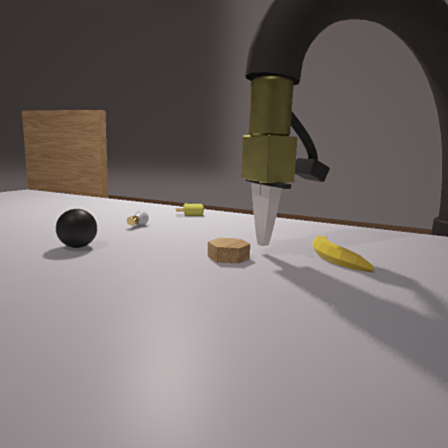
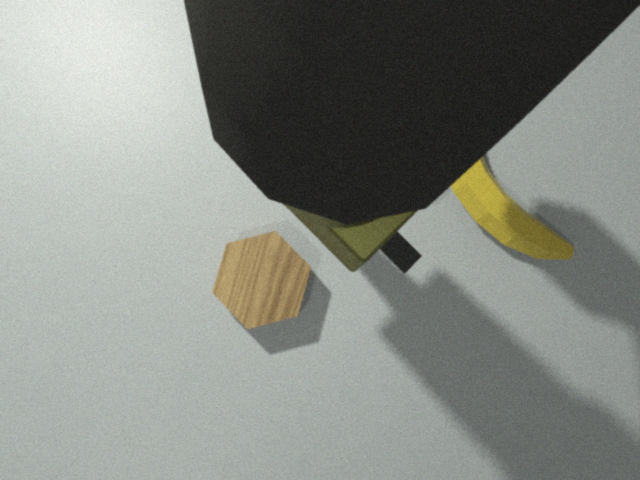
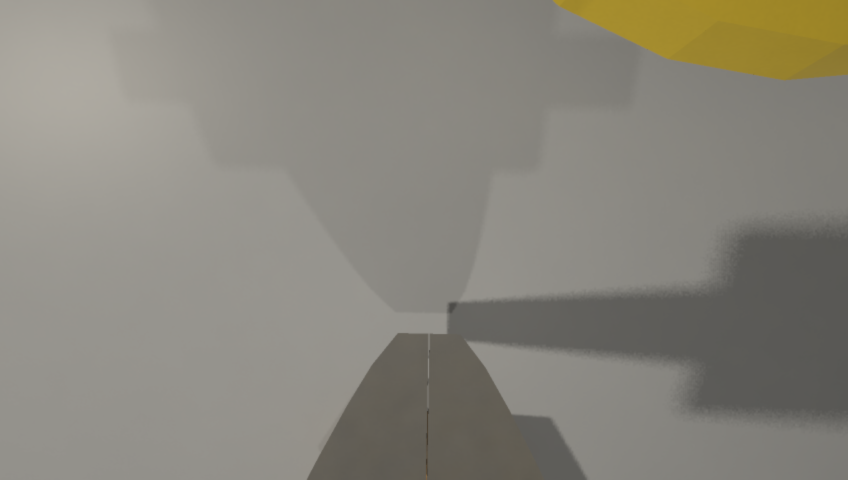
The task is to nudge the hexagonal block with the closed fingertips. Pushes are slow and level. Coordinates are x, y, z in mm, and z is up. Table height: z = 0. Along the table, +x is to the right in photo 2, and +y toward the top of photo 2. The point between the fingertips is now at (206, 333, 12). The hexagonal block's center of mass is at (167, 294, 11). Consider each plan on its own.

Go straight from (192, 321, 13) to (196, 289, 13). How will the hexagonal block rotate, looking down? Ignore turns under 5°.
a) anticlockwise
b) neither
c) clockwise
c

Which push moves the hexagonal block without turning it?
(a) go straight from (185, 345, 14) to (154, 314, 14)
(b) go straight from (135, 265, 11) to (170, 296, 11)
(b)

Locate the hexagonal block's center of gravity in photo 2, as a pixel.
(263, 280)
